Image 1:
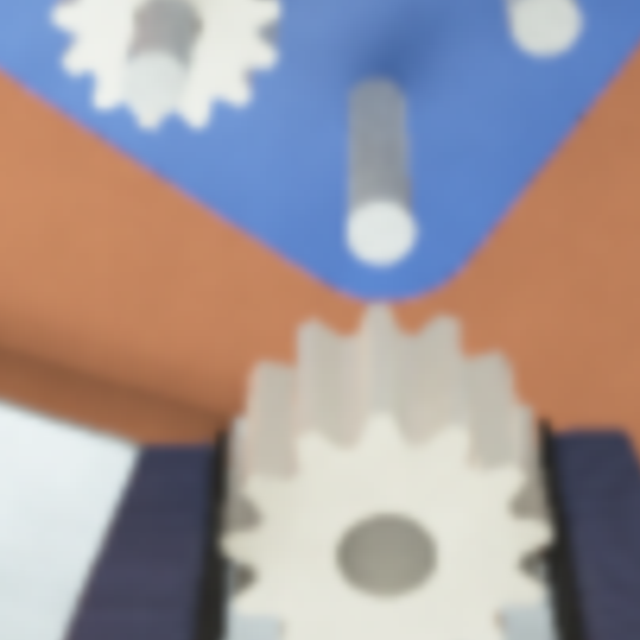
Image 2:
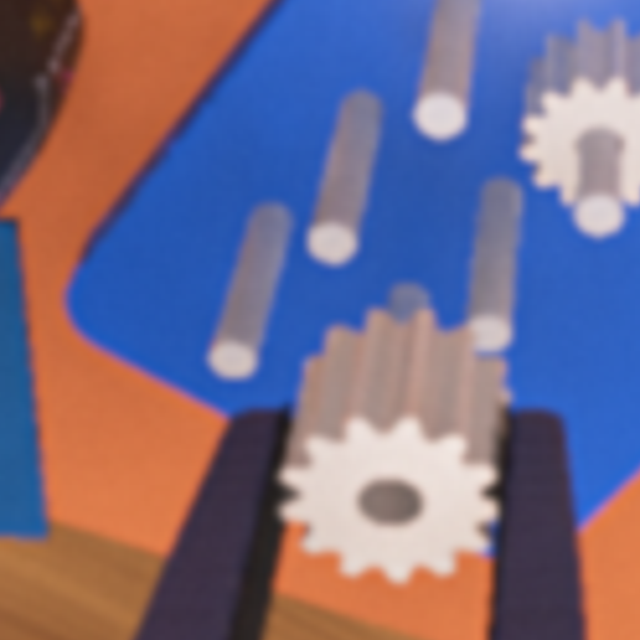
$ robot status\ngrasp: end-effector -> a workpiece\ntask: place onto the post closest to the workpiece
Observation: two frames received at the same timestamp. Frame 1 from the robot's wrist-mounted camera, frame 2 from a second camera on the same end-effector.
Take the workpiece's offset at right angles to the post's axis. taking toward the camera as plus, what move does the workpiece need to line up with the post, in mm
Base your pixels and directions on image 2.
+3.7 mm

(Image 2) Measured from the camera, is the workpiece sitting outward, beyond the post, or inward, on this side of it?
Outward

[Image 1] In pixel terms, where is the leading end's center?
(383, 437)

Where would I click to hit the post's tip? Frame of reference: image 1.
(380, 233)

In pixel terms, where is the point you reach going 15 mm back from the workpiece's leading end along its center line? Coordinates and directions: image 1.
(387, 555)

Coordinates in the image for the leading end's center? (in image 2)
(408, 388)

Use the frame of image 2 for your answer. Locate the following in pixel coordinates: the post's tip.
(440, 116)

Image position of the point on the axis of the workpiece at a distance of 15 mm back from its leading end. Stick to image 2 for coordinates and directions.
(391, 501)

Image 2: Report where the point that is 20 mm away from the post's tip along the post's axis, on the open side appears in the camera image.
(424, 218)

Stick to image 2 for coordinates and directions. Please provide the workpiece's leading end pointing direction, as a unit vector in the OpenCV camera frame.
[0.00, -0.52, 0.85]

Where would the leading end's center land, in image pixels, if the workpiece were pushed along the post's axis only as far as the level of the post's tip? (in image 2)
(445, 144)

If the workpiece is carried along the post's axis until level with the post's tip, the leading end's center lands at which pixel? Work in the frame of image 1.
(375, 190)
